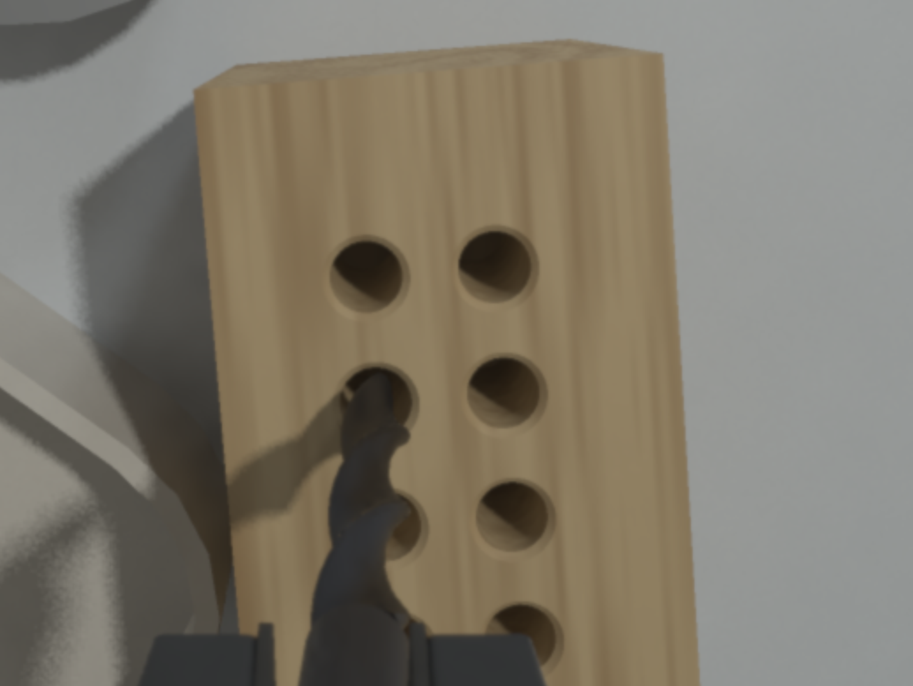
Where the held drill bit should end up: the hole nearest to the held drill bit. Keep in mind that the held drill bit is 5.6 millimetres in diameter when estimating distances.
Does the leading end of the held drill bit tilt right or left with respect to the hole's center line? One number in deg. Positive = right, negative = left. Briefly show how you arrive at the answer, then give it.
Leading end at (378, 404)
30 mm back along its center line: (364, 572)
If it were straight, that would be at (393, 574)
The difference has a component of 29.0 px left
At about 16.86 px/mm, that's 29.0 / 16.86 = 1.7 mm
Its tail end leans asin(1.7 / 30) = 3° that way, so its leading end points right
Final answer: 3
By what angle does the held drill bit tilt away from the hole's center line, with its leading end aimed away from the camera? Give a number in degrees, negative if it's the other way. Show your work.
If it were straight, the held drill bit would be seen about 19° from end-on
It's seen about 19° from end-on
Its tail end leans 19 - 19 = 0°
Final answer: 0
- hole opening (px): (375, 405)
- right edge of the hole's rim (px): (412, 401)
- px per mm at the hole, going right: 11.8
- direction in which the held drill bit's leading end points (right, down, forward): [0.06, -0.07, 1.00]
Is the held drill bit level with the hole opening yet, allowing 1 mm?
yes
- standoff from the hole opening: 0.2 mm
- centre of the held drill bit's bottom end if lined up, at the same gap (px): (376, 405)
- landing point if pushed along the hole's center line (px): (377, 403)
